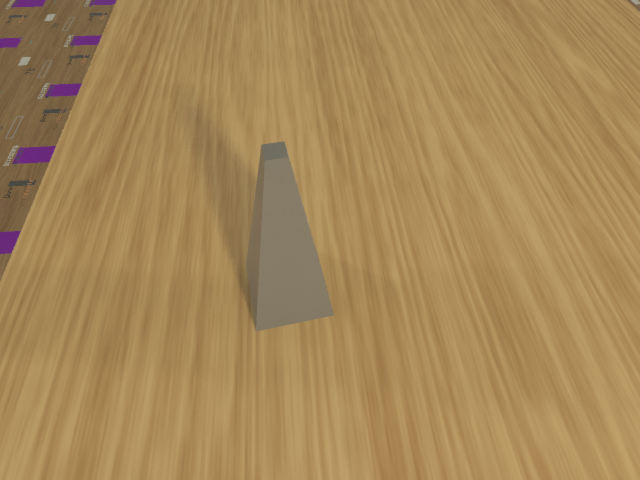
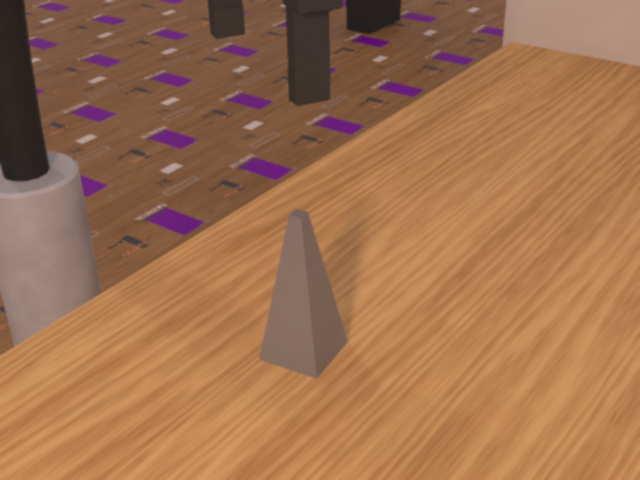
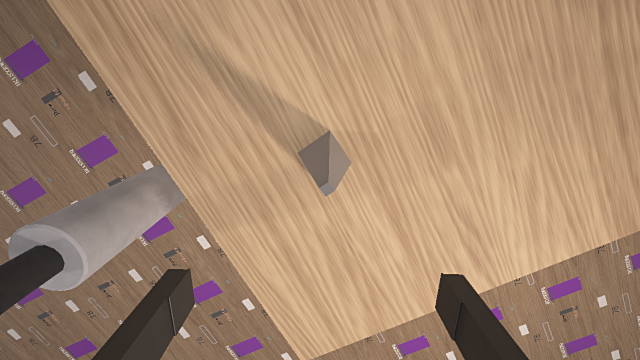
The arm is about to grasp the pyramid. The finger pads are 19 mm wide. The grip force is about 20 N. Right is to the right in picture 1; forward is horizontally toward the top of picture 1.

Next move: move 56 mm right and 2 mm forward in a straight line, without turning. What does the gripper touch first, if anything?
Nothing
